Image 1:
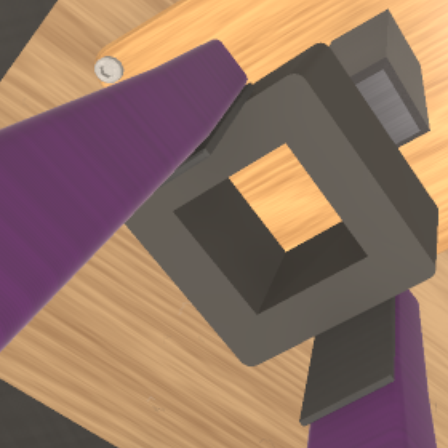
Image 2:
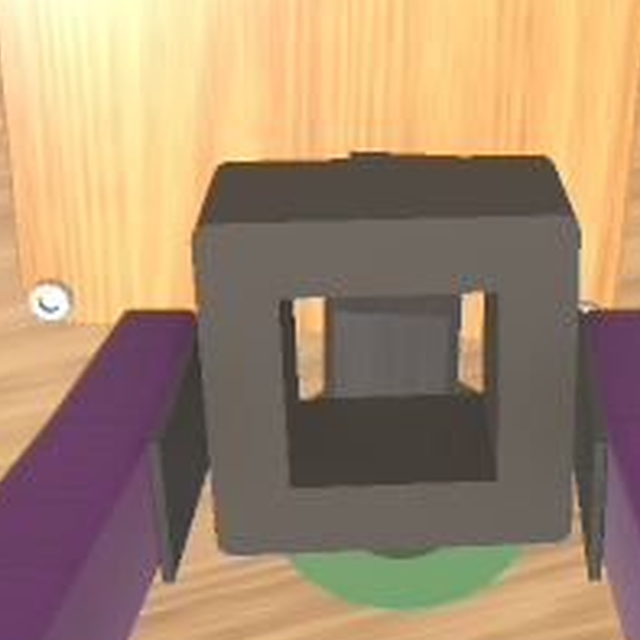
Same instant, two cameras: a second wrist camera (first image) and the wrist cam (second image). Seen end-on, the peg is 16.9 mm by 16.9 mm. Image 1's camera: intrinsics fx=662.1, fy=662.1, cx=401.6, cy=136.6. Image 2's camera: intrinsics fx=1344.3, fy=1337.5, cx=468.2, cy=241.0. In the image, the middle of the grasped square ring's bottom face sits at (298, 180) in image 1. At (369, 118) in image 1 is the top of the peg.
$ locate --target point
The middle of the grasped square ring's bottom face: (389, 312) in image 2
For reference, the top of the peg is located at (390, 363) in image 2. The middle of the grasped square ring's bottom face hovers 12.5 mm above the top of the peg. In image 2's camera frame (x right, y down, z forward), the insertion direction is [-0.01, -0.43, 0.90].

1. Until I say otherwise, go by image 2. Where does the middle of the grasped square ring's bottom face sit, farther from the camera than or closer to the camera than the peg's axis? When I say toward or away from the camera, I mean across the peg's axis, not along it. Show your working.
Image 2: leading end at (389, 312), peg at (390, 363)
Image 1: leading end at (298, 180), peg at (369, 118)
Let g be the gap along the axis, d the offset away from image 2's camera, and s the offset to the right in image 2
s ≈ -0.6 mm
In image 2 it looks -5.6 mm out along the axis: 0.51 g + 0.86 d = -5.6
In image 1 it looks 12.0 mm out along the axis: 0.34 g - 0.52 d - 0.78 s = 12.0
Solving: g = 12.6 mm, d = -14.0 mm
So: closer
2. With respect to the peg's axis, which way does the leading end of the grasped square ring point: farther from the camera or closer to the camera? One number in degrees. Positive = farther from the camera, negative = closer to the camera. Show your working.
If it were straight, the grasped square ring would be seen about 29° from end-on
It's seen about 25° from end-on
Its back end leans 29 - 25 = 4° closer to the camera, so its leading end points farther from the camera
So: 4
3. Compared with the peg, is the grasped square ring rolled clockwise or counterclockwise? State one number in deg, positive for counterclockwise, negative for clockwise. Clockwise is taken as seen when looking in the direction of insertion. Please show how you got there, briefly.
Across its leading end, its midline runs from (223, 317) to (552, 307)
Matched to the peg, that would run from (223, 309) to (552, 315)
So it's rolled about 3° counterclockwise
So: 3
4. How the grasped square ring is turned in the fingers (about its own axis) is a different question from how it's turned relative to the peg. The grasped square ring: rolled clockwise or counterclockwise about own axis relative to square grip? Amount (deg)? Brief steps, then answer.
Across its leading end, its midline runs from (223, 317) to (552, 307)
Square in the fingers, that would run from (223, 317) to (552, 308)
So it's rolled about 0°
So: 0 deg
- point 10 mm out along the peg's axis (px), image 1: (368, 137)
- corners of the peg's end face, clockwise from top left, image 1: (318, 105), (383, 69), (420, 131), (357, 164)
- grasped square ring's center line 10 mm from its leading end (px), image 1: (285, 206)
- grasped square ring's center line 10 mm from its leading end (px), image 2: (390, 352)
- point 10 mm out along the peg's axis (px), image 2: (387, 406)
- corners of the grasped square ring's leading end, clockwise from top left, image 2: (211, 161), (555, 153), (549, 449), (234, 460)
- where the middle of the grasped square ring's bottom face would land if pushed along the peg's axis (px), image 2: (393, 263)
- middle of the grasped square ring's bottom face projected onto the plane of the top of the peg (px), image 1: (307, 152)
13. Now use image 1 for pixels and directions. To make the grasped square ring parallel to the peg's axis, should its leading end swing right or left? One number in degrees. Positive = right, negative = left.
-5
